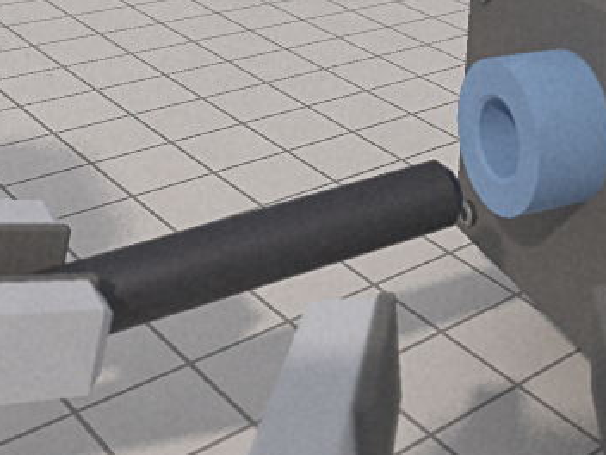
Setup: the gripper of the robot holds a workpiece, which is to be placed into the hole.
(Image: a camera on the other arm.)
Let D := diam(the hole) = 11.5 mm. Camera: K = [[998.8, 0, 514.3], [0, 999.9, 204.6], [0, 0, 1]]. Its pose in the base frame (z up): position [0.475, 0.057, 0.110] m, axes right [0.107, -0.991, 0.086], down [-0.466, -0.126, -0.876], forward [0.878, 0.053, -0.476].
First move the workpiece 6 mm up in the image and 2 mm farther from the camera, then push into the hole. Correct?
Not yet. Swing the workpiece's back end 5 deg up in the image and 4 deg closer to the camera, pivoting on its tip. Then make that move, and guide it straight in.
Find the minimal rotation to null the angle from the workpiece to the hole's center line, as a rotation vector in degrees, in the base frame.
[5, 4, 1]
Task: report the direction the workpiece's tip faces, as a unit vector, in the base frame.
[0.59, -0.80, 0.12]
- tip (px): (452, 190)
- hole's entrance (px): (495, 139)
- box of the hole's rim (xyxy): [475, 98, 516, 179]
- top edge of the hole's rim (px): (488, 98)
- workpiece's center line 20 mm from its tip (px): (312, 232)
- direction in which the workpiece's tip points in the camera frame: [0.87, -0.27, 0.42]
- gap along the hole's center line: 9 mm
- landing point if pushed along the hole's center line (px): (508, 179)
